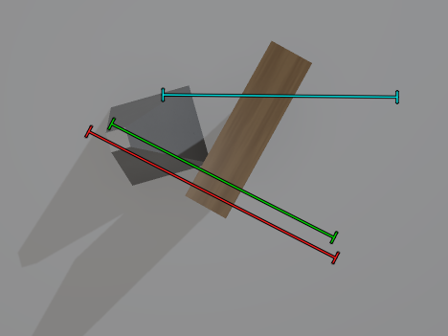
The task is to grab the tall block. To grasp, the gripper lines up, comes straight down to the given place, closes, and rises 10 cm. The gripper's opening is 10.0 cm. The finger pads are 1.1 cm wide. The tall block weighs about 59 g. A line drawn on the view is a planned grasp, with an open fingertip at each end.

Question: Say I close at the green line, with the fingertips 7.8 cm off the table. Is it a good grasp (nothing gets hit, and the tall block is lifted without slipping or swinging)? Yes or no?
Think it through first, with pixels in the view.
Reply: Open fingertips: (111, 123) and (333, 237)
Way in: clear.
The fingers overlap it by 2.1 cm from their tips.
Width at the pads: 1.6 cm
Once gripped, the pads press on it head-on.
Weight: about 59 g
Center of mass: (254, 127), 2.4 cm horizontally from the middle of where it's gripped
The pads can hold that.
Answer: Yes
